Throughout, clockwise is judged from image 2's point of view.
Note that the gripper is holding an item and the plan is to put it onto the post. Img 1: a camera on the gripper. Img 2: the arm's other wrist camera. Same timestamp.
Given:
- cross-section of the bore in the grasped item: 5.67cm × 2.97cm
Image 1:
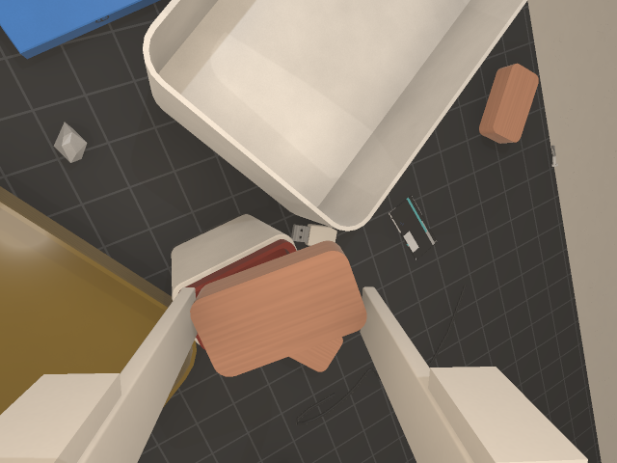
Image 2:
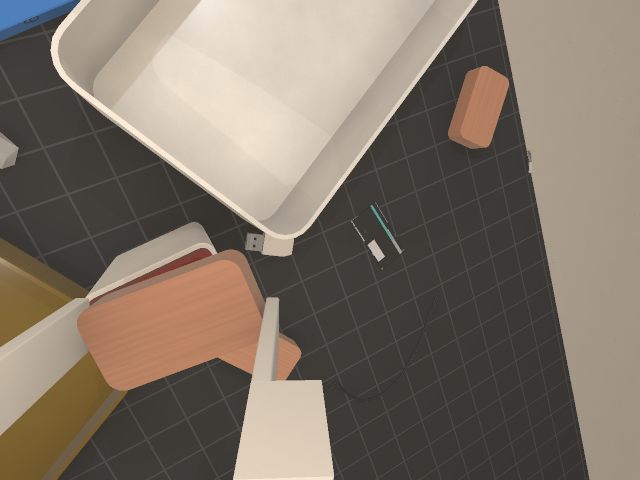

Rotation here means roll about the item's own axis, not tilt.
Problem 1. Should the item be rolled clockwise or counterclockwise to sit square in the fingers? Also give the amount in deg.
Clockwise, 21 deg
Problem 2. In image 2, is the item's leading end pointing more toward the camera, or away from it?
Away
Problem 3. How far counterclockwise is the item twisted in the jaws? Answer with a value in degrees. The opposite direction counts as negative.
21
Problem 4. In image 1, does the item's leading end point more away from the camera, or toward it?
Away
